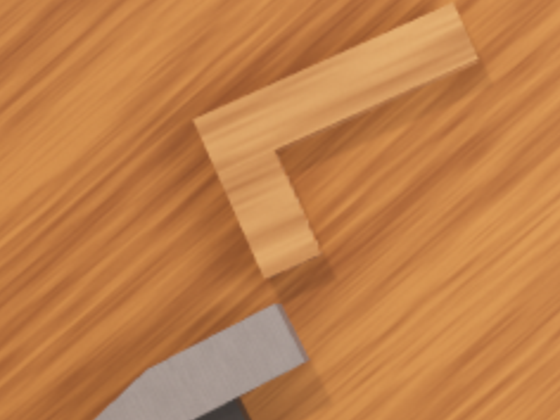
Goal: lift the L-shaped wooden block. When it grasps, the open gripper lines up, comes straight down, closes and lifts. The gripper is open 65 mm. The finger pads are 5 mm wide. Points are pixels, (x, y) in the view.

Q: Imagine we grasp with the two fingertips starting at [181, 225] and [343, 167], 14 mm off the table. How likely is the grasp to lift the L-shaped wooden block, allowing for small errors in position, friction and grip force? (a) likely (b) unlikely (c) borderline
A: c
